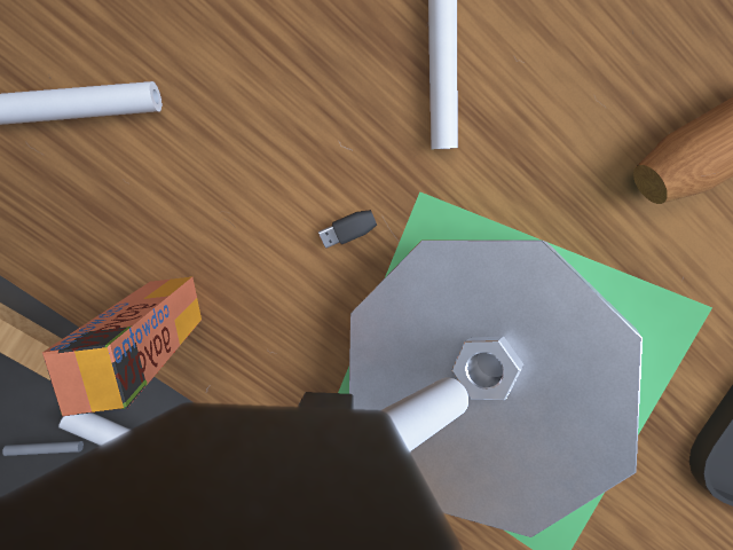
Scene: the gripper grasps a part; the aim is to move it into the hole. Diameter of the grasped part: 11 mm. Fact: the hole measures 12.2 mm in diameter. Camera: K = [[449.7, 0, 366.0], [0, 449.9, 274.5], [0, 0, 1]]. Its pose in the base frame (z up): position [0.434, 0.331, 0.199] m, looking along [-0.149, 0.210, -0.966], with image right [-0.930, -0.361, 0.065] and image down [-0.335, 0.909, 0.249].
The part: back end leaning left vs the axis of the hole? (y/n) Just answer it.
yes

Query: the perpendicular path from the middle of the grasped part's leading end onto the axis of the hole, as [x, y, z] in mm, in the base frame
[-1.7, -0.9, 1.1]

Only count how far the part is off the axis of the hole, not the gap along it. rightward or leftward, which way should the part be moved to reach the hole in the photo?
rightward

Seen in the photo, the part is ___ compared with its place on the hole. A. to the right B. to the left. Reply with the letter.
B

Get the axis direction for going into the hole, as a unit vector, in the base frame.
[-0.54, 0.00, -0.84]

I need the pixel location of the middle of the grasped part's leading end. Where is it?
(450, 396)

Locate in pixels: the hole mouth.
(484, 370)

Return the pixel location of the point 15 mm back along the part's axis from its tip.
(424, 412)

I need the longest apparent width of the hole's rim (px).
37

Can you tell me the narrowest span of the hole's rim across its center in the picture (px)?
33

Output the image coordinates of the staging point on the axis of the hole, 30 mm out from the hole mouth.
(462, 393)

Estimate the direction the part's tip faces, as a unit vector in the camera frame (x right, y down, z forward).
[0.58, -0.04, 0.81]

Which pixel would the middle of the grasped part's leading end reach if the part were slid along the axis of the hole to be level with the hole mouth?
(477, 369)
